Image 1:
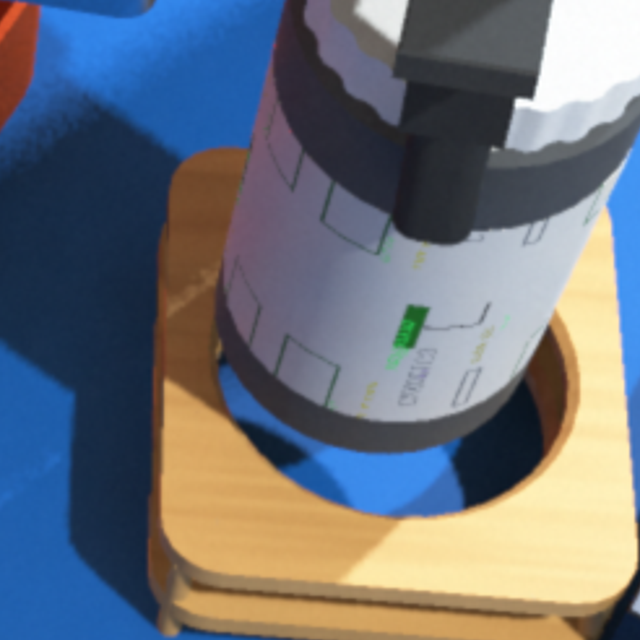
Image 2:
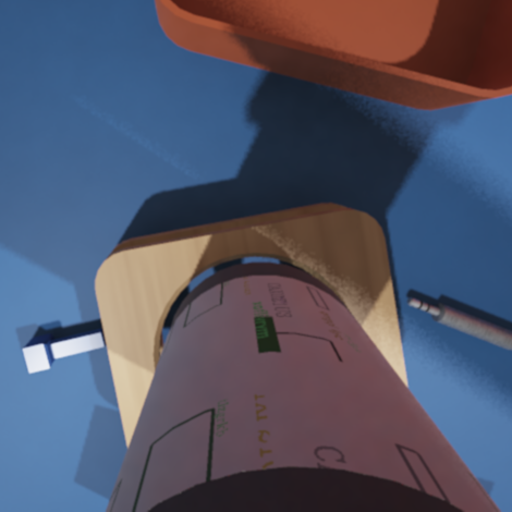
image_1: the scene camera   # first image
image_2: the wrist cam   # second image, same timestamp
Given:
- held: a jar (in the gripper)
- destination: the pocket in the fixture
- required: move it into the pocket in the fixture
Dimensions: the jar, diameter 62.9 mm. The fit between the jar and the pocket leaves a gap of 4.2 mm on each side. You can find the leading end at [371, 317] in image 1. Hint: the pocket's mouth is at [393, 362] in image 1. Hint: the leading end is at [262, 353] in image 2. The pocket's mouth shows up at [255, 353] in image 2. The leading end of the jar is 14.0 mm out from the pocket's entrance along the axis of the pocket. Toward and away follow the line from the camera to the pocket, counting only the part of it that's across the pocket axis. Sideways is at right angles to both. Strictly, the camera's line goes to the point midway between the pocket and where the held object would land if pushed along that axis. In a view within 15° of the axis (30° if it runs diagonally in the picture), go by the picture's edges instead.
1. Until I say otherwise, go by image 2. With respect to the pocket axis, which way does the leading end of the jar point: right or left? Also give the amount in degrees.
7 degrees right
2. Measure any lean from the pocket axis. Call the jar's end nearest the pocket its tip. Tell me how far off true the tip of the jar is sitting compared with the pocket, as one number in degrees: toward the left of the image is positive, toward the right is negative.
-7°
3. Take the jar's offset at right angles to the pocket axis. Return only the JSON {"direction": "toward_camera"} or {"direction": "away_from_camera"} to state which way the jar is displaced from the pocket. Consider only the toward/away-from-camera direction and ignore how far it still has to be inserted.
{"direction": "toward_camera"}
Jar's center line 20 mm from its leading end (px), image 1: [388, 268]
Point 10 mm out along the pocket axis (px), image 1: [403, 334]
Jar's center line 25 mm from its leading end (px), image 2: [268, 398]
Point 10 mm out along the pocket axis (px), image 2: [260, 367]
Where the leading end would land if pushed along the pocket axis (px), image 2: [254, 334]
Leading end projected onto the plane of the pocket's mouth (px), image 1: [358, 356]
